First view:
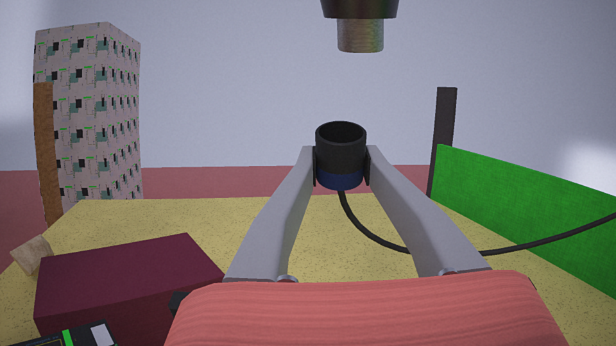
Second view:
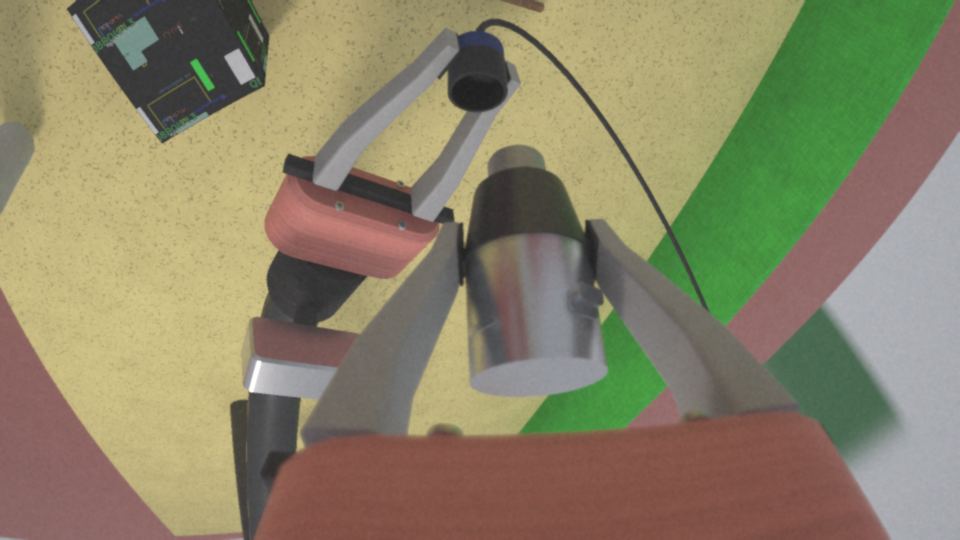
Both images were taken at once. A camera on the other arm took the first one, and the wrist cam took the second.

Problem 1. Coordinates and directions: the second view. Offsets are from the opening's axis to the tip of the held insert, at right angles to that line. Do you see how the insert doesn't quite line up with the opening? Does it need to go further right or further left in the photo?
It needs to go further left.
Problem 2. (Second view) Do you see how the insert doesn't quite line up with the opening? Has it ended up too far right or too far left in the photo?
It's ended up too far right.
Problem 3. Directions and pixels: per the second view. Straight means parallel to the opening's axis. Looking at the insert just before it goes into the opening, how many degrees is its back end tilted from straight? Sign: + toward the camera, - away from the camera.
+4.0°
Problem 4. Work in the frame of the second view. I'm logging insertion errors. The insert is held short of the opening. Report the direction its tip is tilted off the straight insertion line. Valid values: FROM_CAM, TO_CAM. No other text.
FROM_CAM
